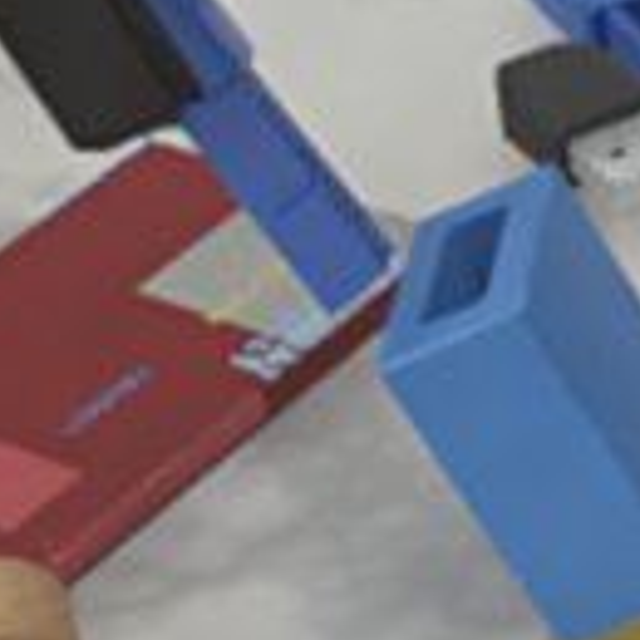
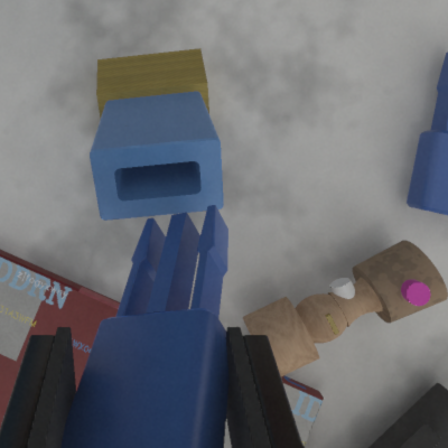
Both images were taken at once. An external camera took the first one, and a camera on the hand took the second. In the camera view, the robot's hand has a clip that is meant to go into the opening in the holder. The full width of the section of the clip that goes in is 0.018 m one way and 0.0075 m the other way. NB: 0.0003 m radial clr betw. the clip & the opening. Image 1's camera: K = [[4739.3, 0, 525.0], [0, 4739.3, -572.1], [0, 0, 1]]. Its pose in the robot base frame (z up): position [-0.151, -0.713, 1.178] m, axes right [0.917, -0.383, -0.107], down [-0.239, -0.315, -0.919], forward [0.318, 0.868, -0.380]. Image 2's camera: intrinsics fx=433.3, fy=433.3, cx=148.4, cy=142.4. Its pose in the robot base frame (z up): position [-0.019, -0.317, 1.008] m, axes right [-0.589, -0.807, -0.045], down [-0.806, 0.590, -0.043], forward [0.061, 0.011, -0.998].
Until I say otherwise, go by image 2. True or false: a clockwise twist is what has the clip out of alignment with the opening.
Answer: False

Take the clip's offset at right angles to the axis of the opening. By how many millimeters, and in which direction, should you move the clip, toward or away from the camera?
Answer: 8 mm toward the camera
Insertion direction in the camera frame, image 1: [0.51, 0.82, 0.28]
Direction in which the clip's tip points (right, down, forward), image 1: [0.62, 0.78, -0.03]
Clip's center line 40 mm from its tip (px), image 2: (143, 427)
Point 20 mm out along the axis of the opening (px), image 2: (160, 233)
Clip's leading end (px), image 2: (186, 224)

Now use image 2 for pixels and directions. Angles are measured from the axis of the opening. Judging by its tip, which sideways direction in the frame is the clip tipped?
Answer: Right
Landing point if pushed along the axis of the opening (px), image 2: (184, 211)
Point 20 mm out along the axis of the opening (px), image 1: (366, 113)
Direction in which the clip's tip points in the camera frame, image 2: [0.22, -0.57, 0.79]
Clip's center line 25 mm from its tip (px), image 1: (212, 91)
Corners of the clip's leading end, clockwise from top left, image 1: (339, 293), (395, 248), (389, 272), (330, 318)
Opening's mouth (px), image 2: (158, 181)
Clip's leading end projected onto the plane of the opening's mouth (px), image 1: (389, 321)
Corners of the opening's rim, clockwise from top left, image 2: (113, 168), (199, 160), (201, 193), (118, 201)
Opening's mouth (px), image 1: (465, 263)

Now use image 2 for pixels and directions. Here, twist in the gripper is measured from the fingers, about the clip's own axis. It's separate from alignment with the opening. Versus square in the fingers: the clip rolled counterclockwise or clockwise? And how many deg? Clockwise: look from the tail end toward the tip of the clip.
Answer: Counterclockwise, 28 deg

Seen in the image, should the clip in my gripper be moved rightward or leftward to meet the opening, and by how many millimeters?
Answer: Leftward, 5 mm

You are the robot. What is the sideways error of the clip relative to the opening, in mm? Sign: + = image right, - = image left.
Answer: +5 mm

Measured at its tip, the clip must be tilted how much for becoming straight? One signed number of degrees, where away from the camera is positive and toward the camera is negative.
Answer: +12°
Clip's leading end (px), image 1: (363, 282)
